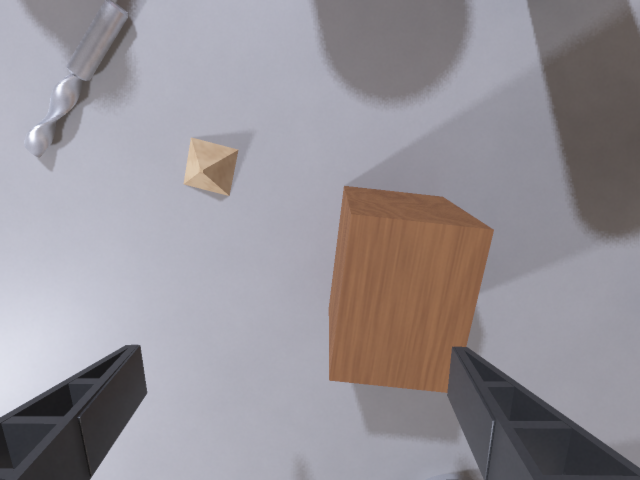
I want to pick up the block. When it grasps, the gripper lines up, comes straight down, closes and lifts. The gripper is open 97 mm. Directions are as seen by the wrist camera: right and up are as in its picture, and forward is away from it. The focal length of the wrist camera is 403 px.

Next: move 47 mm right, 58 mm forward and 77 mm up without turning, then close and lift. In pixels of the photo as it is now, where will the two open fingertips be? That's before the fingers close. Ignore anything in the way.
[301, 163] and [511, 162]

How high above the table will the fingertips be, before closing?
55 mm

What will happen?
The fingers miss it, and close on air.

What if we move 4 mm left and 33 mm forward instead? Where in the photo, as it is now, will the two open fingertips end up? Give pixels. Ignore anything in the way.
[171, 342] and [413, 344]

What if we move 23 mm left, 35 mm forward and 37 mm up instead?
[125, 250] and [364, 250]

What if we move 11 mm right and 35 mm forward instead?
[208, 341] and [448, 342]
